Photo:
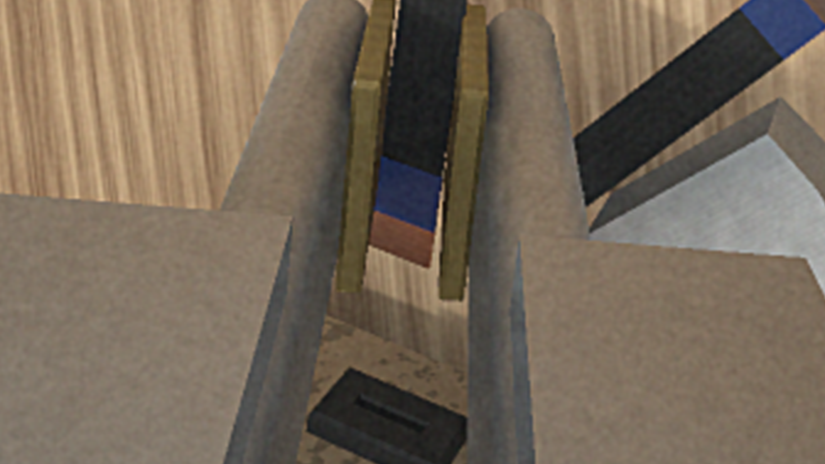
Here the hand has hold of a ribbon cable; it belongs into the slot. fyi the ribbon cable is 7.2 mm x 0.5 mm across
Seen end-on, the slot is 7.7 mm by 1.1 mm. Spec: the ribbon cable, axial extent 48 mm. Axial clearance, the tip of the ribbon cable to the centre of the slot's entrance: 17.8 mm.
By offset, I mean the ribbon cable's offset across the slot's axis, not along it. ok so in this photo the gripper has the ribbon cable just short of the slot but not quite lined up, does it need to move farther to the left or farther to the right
farther to the right
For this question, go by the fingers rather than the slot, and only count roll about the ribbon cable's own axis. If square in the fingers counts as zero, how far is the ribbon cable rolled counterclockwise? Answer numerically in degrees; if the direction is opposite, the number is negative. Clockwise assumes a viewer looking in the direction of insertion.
-25.4
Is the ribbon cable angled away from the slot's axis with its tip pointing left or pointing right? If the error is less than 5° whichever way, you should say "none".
none
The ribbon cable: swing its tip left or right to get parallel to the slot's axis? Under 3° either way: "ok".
ok
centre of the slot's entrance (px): (390, 413)
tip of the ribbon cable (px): (398, 255)
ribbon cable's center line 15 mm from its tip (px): (417, 119)
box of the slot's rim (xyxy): [356, 396, 425, 431]
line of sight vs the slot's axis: 50.3°
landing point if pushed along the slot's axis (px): (378, 409)
